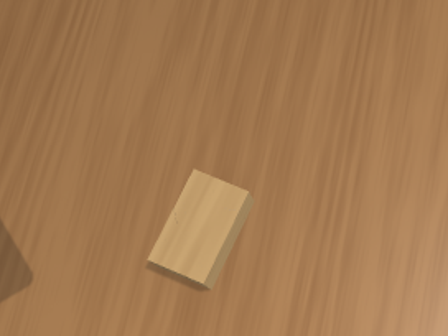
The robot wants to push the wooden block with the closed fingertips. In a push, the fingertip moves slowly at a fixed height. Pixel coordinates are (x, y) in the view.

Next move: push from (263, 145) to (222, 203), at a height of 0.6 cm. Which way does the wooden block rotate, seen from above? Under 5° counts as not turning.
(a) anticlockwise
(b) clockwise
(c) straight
c
